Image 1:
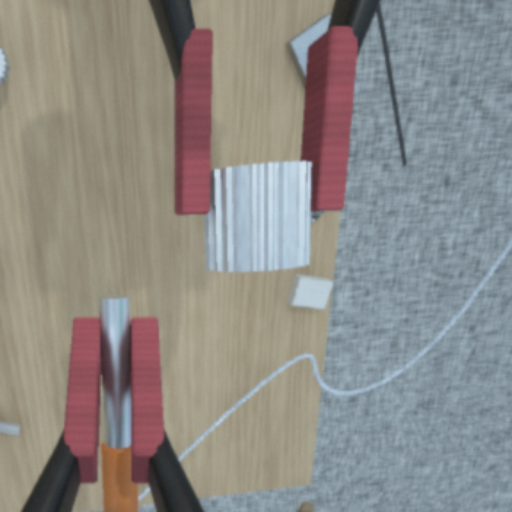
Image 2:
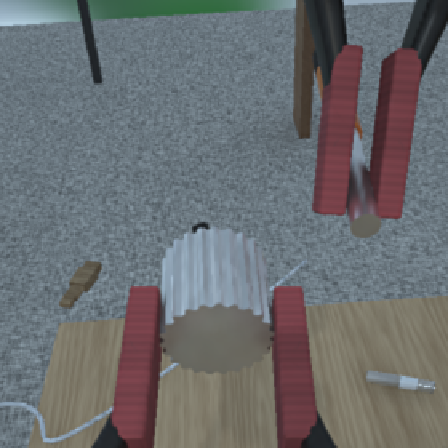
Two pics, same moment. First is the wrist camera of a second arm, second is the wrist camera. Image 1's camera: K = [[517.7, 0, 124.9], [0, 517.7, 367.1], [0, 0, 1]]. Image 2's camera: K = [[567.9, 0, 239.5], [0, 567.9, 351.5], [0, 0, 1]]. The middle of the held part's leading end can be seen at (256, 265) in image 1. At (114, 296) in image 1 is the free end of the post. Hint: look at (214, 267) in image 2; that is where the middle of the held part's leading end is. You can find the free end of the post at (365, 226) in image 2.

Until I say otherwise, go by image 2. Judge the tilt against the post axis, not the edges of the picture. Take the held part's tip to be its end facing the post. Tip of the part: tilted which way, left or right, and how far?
3° to the left
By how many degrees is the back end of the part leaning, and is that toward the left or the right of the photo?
3°, toward the right.
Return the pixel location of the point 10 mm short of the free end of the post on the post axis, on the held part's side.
(372, 258)
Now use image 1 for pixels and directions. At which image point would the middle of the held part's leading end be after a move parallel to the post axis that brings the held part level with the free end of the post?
(255, 287)
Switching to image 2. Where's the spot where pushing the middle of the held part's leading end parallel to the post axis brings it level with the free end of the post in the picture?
(214, 251)
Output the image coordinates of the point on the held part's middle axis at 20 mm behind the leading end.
(217, 337)
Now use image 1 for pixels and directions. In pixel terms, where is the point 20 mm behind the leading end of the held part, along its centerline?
(256, 173)
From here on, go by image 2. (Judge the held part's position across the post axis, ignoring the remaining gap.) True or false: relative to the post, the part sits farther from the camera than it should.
True
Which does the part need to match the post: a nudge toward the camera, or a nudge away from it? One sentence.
It needs a nudge toward the camera.
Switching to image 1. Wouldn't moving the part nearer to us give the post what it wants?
Yes
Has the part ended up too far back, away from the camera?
Yes
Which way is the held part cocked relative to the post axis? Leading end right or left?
Right
